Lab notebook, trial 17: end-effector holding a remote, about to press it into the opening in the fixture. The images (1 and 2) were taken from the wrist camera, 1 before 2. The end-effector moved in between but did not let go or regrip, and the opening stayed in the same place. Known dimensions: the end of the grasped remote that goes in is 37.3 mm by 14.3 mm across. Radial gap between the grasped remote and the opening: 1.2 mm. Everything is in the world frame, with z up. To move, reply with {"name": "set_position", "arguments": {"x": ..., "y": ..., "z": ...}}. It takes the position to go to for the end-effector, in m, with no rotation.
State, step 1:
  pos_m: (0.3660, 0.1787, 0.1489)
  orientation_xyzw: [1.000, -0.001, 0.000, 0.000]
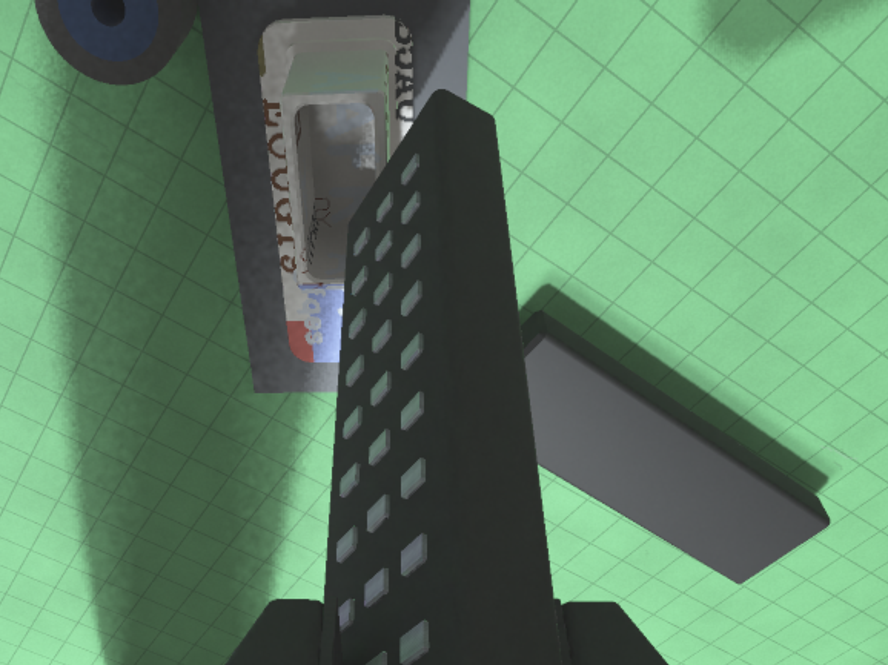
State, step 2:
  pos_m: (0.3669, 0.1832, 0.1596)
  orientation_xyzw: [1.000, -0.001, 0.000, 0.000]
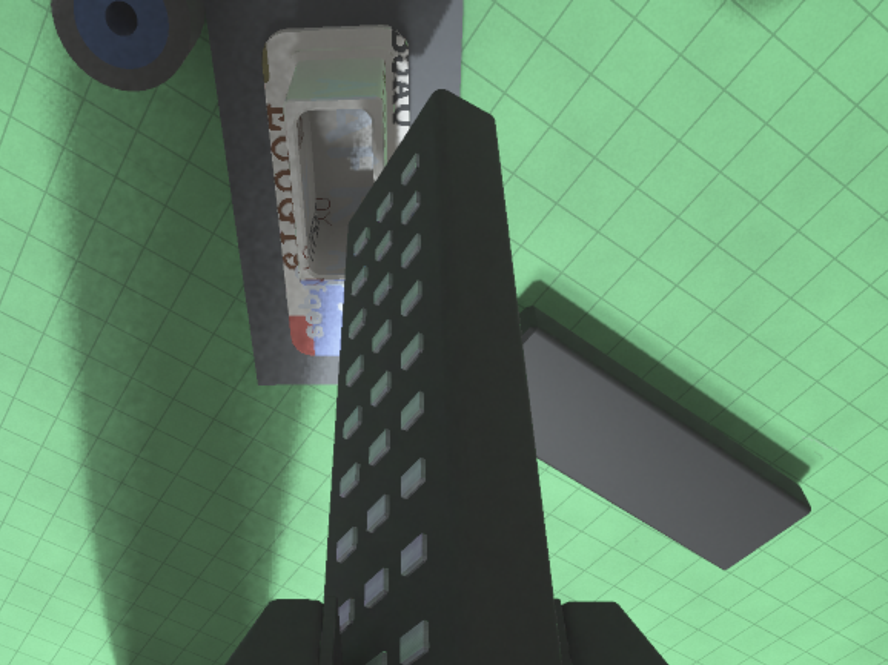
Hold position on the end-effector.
{"name": "set_position", "arguments": {"x": 0.3669, "y": 0.1832, "z": 0.1596}}
